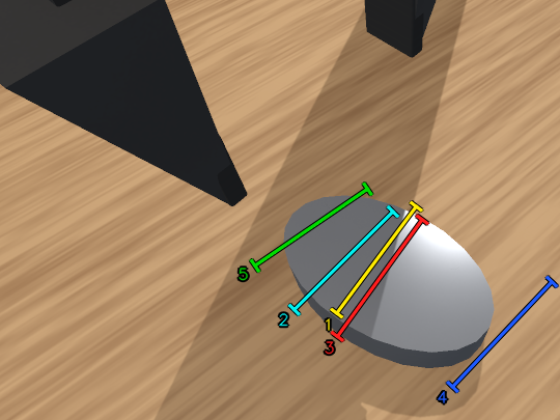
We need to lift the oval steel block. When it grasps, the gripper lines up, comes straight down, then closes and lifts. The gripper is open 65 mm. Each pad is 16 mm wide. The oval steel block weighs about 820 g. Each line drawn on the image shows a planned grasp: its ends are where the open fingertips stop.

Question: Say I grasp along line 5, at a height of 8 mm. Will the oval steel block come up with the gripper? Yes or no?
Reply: No
